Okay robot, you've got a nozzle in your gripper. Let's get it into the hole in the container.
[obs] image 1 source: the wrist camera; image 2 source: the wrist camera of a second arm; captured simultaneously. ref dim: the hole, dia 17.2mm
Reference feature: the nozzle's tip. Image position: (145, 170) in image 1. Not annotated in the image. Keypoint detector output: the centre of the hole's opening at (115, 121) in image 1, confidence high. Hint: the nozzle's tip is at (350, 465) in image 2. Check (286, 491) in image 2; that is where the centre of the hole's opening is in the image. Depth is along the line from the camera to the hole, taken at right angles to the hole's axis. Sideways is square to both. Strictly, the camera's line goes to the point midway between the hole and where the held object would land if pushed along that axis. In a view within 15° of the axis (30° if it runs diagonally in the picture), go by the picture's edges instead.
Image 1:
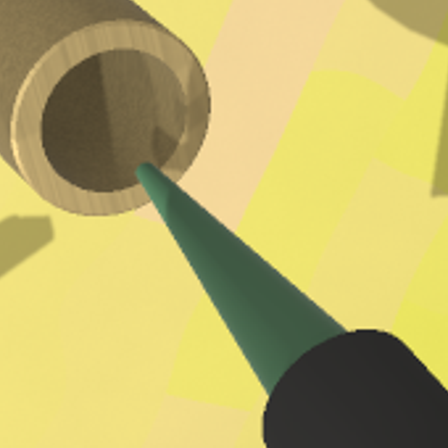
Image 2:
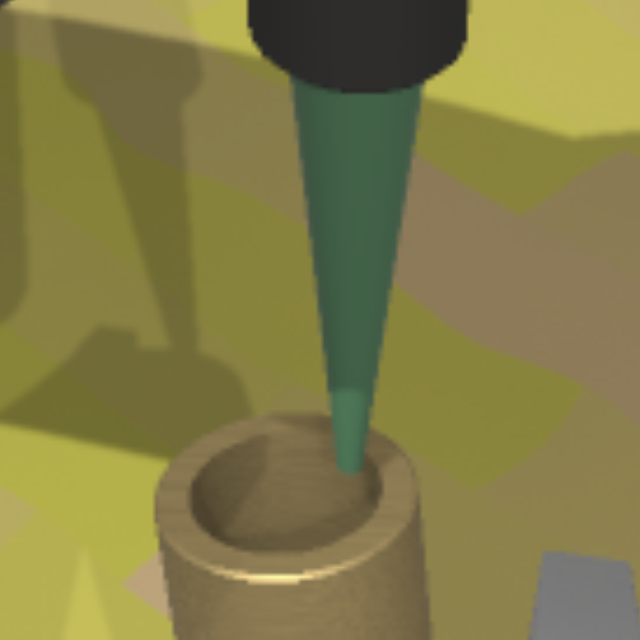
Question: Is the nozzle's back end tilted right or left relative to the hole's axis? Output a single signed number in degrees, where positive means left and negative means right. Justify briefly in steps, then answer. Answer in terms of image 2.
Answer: Tip at (350, 465)
30 mm back along its center line: (355, 191)
If it were straight, that would be at (318, 181)
The difference has a component of 34.8 px right
At about 12.24 px/mm, that's 34.8 / 12.24 = 2.8 mm
Its back end leans asin(2.8 / 30) = 5° that way, so its tip points left
So: -5

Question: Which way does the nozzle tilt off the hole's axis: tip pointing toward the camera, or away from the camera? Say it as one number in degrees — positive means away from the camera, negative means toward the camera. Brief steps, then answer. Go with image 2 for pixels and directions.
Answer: If it were straight, the nozzle would be seen about 51° from end-on
It's seen about 48° from end-on
Its back end leans 51 - 48 = 3° toward the camera, so its tip points away from the camera
So: 3
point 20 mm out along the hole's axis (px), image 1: (194, 194)
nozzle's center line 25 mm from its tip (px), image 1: (245, 288)
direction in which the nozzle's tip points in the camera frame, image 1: [-0.57, -0.56, 0.60]
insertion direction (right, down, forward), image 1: [-0.59, -0.47, 0.65]
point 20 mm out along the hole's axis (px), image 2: (262, 309)
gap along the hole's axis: 2.5 mm
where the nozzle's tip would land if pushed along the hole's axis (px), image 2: (352, 487)
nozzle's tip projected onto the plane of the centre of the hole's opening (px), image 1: (136, 162)

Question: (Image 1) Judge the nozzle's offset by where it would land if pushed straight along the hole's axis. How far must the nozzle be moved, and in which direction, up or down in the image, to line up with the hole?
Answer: 1.8 mm up

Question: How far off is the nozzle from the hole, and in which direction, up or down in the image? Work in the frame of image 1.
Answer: 1.8 mm down
